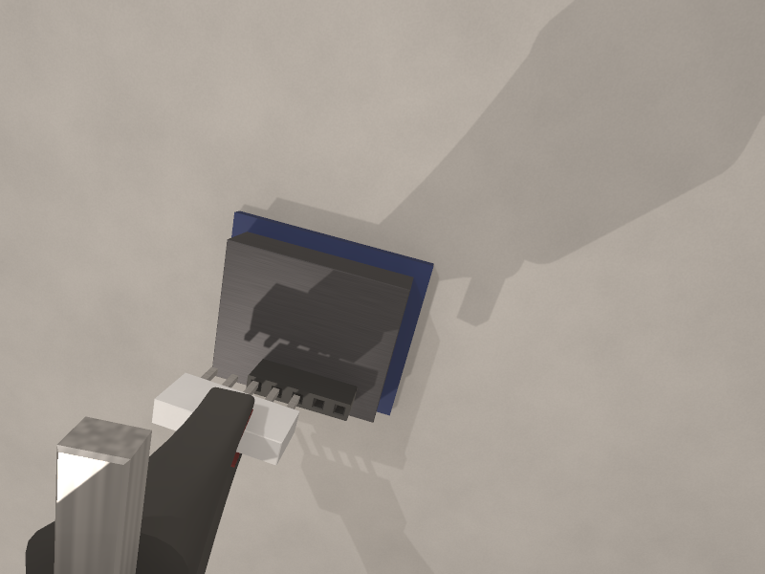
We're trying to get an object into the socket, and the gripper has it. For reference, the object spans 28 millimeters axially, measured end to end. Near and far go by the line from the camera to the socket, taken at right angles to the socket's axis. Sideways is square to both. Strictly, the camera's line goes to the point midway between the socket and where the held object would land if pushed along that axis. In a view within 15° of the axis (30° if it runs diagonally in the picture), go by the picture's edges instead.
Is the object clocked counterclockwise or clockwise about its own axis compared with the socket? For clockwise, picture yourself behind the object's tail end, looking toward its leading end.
clockwise
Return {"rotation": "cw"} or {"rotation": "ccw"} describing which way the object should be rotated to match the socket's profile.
{"rotation": "ccw"}
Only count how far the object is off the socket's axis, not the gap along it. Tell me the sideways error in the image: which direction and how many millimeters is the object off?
Left, 15 mm
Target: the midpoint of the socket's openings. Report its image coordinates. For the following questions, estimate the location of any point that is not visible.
(297, 398)
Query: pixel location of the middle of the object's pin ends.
(255, 384)
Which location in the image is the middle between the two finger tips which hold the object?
(228, 417)
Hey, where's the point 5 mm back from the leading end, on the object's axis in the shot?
(249, 391)
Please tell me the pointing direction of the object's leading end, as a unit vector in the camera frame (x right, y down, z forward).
[0.14, -0.30, 0.94]
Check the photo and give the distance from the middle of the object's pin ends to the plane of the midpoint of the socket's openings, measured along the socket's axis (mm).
0 mm
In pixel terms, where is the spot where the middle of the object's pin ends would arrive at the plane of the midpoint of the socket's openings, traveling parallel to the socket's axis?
(255, 383)
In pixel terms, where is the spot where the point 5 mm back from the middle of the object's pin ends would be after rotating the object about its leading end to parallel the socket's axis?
(249, 391)
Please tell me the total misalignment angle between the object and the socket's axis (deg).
0°
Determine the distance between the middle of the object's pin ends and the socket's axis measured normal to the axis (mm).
16 mm
